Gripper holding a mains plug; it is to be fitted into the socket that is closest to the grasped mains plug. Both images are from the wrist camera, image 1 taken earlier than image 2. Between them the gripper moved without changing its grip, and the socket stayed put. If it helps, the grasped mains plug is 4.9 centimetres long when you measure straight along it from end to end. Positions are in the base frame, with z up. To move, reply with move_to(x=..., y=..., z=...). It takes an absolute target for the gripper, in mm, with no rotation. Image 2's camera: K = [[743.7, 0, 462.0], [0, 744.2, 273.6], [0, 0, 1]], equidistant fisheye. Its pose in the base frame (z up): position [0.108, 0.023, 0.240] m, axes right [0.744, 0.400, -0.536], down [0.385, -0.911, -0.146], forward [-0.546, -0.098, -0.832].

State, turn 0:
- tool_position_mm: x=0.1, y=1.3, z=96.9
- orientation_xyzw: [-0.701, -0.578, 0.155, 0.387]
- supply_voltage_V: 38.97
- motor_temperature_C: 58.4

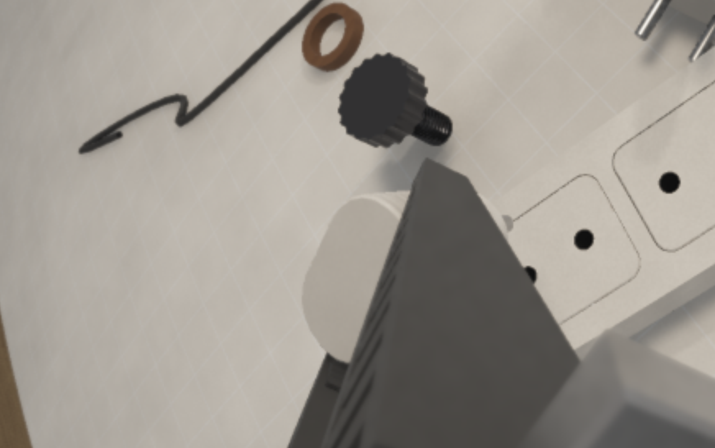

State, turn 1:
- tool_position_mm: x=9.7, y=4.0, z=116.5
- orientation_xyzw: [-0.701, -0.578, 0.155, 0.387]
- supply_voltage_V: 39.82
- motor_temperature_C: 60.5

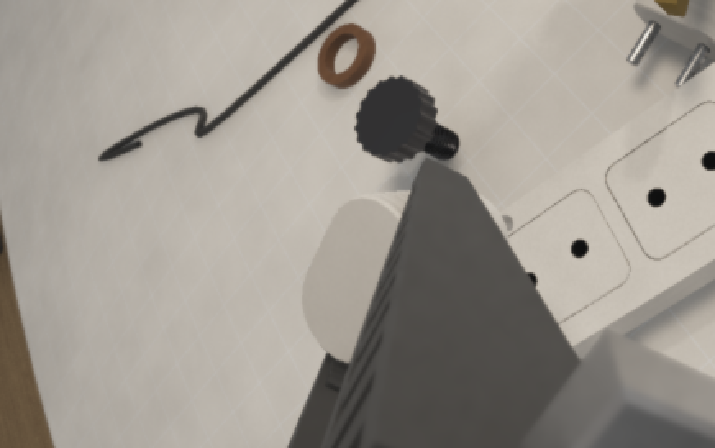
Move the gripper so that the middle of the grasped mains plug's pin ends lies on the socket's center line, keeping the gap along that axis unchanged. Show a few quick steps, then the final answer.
Now at x=9.7, y=4.0, z=116.5
Move by x=-4.1, y=2.6, z=0.0
x: 9.7 - 4.1 = 5.6
y: 4.0 + 2.6 = 6.6
z: 116.5 + 0.0 = 116.5
So: move_to(x=5.6, y=6.6, z=116.5)

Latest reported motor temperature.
60.5 C
